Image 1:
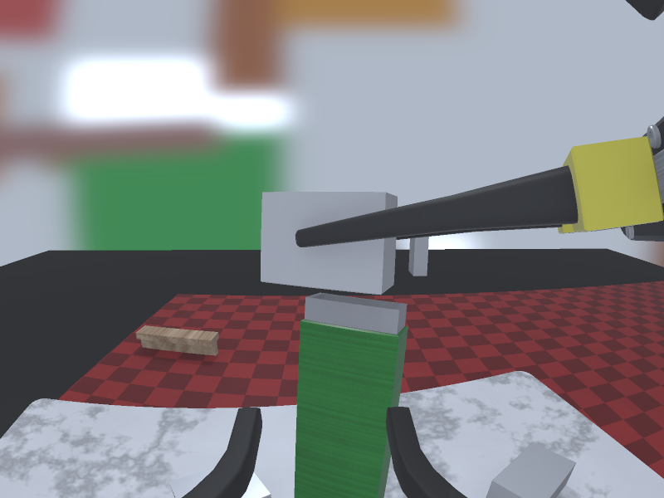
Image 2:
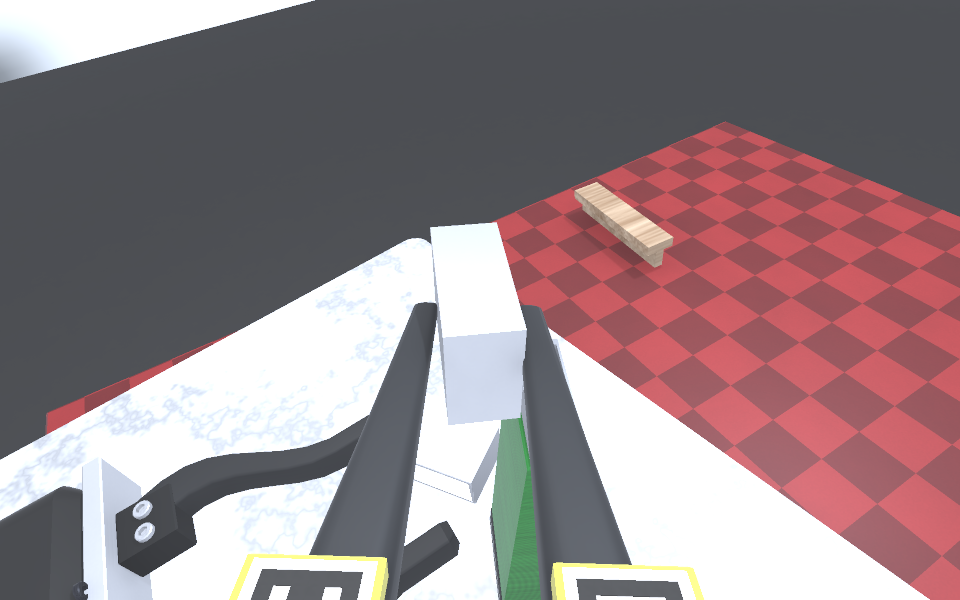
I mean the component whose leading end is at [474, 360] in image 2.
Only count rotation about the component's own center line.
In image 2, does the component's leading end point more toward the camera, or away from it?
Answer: Away
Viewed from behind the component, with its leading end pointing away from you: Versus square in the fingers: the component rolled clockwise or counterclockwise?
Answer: Counterclockwise
